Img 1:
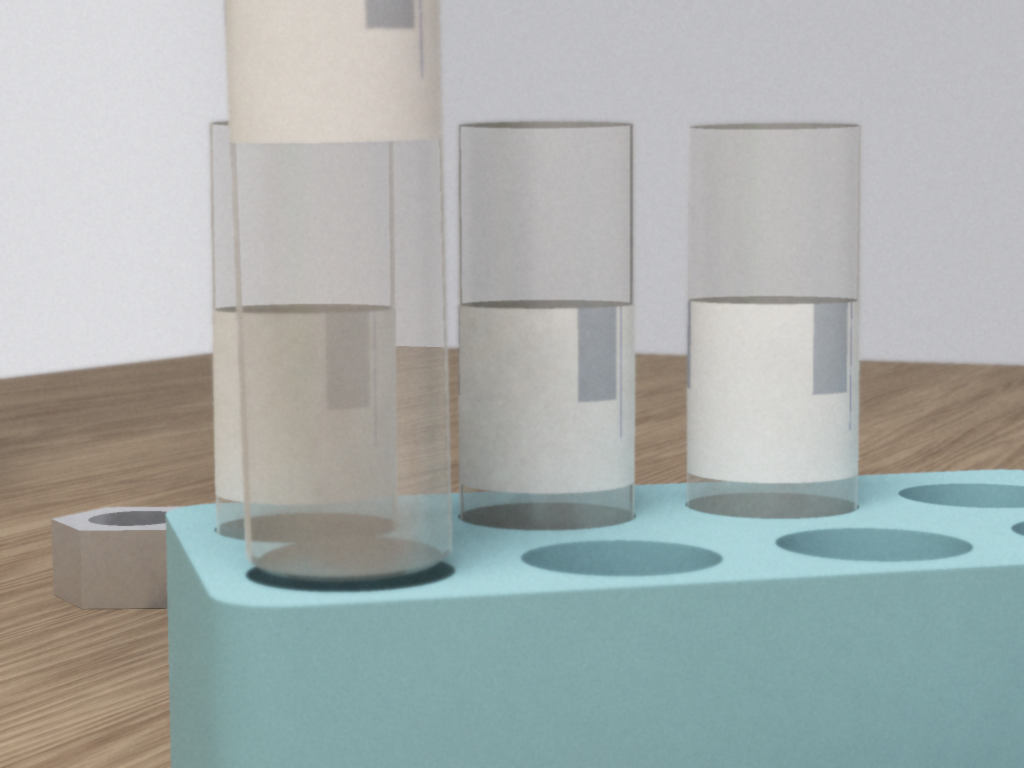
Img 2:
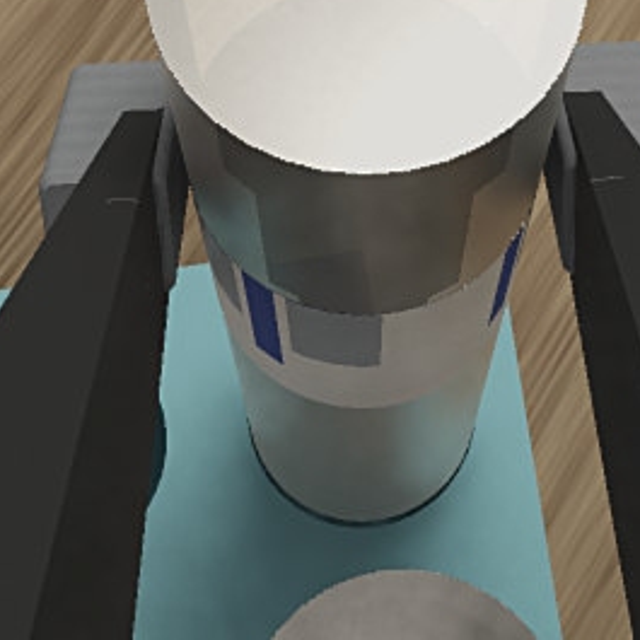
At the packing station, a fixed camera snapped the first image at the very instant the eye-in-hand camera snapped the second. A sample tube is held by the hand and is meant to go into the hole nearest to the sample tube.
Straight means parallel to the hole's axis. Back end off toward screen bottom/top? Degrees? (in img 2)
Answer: Toward screen top, 3°

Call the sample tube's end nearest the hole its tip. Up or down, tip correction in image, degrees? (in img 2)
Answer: Up 3°

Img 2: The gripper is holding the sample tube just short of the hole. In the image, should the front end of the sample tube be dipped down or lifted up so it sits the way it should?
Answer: up
